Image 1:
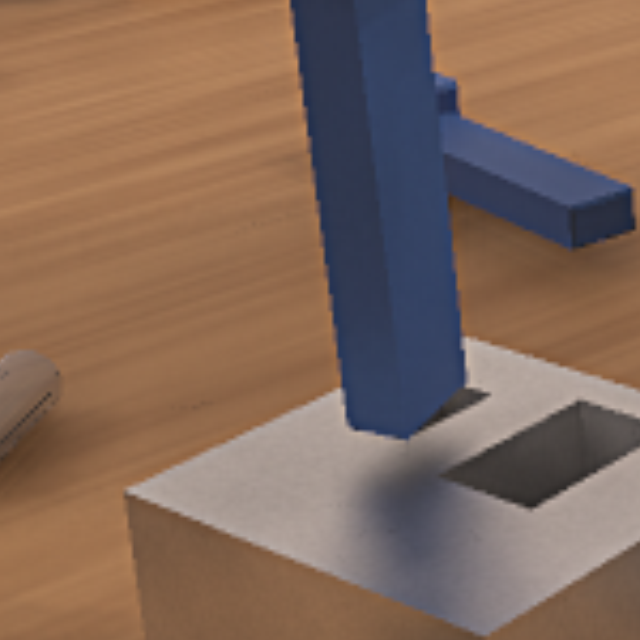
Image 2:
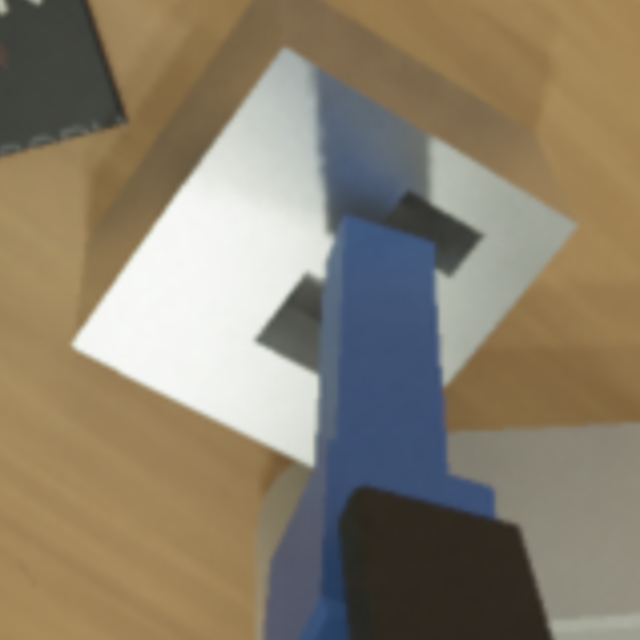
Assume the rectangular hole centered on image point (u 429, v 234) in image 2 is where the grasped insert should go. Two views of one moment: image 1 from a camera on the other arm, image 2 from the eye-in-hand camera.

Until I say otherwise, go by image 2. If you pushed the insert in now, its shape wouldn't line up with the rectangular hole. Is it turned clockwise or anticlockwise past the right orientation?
It's turned anticlockwise past it.
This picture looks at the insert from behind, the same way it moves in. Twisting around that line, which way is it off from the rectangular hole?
Counterclockwise.
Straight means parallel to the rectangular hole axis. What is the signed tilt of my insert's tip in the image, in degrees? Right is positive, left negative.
6°
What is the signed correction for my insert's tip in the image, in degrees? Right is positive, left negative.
-6°
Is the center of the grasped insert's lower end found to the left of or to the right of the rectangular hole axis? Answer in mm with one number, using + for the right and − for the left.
-6.9
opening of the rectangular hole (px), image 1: [425, 407]
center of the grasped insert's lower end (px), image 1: [409, 409]
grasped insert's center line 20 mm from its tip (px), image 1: [389, 244]
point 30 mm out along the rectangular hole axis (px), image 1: [400, 152]
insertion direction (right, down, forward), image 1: [0.02, 0.94, 0.34]
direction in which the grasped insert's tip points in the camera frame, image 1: [0.01, 0.90, 0.44]
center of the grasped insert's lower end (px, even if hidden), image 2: [379, 248]
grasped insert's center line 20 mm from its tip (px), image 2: [379, 333]
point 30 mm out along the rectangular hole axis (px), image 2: [465, 360]
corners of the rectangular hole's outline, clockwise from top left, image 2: [407, 189], [485, 234], [450, 278], [372, 234]
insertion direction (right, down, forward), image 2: [-0.07, -0.43, 0.90]
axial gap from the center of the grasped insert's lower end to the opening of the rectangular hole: 3.2 mm
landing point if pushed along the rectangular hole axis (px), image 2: [376, 236]
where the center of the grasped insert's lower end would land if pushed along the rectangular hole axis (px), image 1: [411, 436]
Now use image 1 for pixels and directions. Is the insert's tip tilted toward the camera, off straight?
No.
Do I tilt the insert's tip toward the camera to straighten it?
Yes.
